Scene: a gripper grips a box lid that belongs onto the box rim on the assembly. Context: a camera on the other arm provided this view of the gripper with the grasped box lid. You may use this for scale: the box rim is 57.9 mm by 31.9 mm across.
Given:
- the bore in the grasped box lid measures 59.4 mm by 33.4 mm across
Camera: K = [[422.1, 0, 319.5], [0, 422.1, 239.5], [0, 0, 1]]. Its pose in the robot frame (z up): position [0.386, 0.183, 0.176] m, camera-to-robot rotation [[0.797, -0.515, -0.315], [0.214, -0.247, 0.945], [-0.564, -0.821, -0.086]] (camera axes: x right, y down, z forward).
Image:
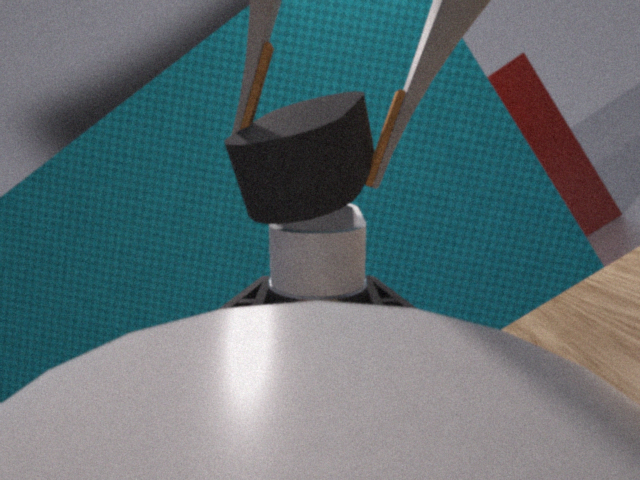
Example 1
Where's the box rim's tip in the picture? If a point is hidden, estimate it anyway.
(317, 214)

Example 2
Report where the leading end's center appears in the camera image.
(316, 183)

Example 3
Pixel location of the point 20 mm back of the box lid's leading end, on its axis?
(302, 125)

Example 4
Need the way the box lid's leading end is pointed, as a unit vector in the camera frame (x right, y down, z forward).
[0.23, 0.88, 0.42]

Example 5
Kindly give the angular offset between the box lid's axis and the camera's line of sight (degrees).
72°

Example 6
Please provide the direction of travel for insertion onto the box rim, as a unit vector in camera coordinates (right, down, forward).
[0.00, 0.97, 0.25]

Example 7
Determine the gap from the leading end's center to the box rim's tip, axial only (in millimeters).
11.7 mm

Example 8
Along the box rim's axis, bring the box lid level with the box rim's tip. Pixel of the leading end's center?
(317, 217)

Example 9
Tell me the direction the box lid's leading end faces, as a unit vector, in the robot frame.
[-0.40, 0.23, -0.89]

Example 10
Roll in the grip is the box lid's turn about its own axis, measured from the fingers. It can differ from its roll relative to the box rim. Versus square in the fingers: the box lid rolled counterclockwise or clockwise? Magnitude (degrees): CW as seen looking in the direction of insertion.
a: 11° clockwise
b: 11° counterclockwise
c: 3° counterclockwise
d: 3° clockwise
a

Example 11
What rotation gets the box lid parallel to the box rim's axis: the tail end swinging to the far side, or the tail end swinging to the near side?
Far side

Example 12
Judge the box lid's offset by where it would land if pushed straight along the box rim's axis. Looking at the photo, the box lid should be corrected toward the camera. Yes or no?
No

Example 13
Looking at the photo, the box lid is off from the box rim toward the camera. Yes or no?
Yes

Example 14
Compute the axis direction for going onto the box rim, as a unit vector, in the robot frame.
[-0.58, 0.00, -0.82]

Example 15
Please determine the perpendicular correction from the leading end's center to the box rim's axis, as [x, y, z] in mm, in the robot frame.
[-0.7, 4.4, 0.5]

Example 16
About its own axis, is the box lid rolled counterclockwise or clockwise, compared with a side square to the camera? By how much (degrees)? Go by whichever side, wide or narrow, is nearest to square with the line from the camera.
Clockwise, 21°

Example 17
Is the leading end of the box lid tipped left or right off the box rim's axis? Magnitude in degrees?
Right, 13°

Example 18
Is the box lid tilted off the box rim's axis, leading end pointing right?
Yes

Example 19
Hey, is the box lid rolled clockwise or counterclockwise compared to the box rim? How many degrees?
Clockwise, 18°
